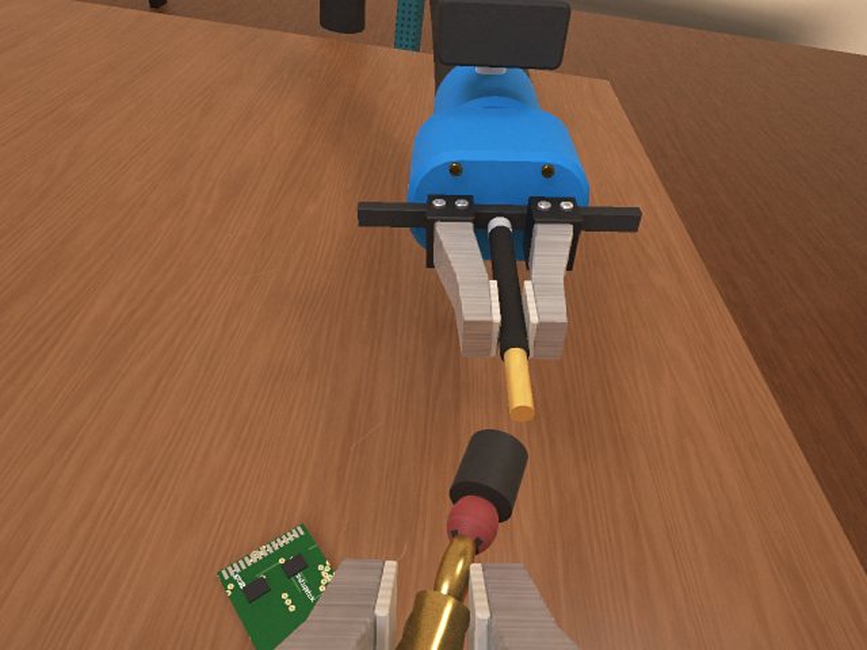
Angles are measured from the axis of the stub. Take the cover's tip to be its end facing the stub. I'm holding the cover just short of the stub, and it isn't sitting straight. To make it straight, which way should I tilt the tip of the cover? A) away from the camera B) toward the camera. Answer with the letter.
B
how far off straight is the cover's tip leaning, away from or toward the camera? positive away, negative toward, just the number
+3.0°
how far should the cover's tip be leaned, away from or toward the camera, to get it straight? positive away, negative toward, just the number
-3.0°
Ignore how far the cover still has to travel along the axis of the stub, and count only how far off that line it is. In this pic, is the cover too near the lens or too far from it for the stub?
Too near
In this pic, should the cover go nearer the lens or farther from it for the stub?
Farther
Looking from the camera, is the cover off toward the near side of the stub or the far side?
Near side
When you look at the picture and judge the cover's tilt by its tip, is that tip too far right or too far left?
The tip is too far right.
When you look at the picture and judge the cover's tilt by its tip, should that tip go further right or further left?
The tip should go further left.
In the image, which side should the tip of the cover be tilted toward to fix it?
Left
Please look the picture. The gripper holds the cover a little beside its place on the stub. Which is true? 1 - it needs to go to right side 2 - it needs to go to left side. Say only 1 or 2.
1
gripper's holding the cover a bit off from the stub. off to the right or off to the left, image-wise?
to the left
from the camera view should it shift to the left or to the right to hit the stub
to the right
